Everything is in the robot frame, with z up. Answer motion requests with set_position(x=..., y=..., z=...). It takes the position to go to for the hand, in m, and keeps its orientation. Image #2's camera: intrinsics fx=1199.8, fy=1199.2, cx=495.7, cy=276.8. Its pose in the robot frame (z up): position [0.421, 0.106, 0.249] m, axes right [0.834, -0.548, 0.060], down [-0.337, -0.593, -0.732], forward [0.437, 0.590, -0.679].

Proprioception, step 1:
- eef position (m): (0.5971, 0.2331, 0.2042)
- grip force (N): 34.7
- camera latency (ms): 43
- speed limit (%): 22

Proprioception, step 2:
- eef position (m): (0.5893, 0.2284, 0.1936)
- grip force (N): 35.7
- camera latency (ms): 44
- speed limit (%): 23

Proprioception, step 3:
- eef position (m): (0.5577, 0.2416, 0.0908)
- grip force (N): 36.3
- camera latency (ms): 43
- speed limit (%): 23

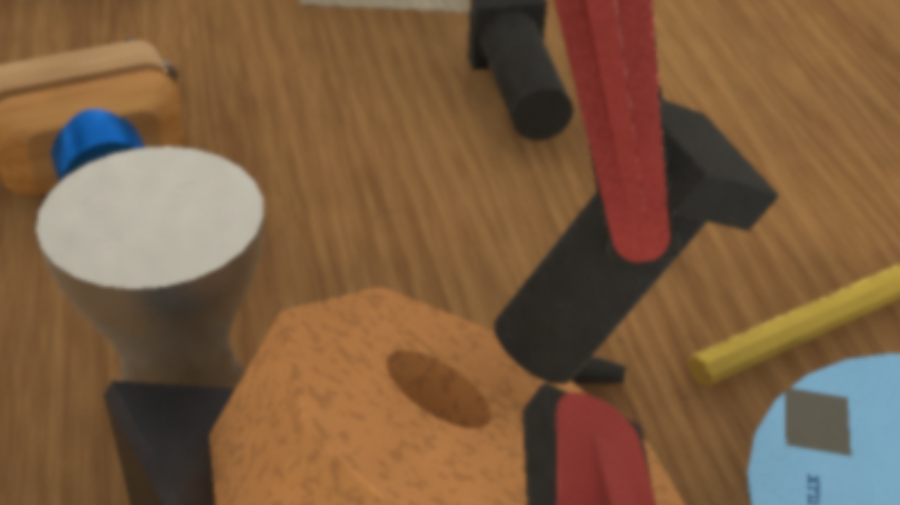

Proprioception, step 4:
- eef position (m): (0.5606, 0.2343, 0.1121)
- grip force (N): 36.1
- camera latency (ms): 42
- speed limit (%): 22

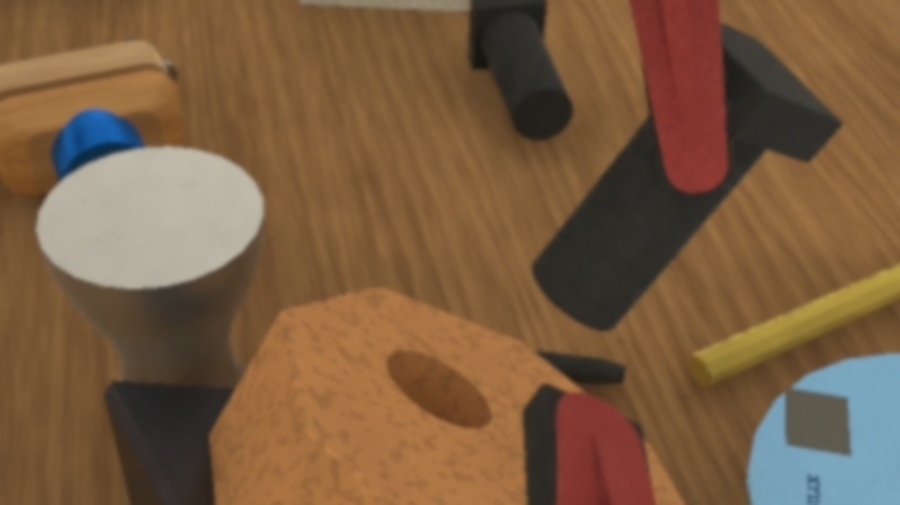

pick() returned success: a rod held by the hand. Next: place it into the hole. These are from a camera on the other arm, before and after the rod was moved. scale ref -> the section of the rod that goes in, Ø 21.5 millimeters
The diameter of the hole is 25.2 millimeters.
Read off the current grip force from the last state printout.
36.1 N
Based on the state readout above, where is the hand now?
(0.5606, 0.2343, 0.1121)
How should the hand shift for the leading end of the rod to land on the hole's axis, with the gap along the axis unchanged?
set_position(x=0.5498, y=0.2402, z=0.1193)
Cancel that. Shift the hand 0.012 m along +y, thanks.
set_position(x=0.5606, y=0.2463, z=0.1121)
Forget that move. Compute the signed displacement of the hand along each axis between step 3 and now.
(0.0029, -0.0073, 0.0213)
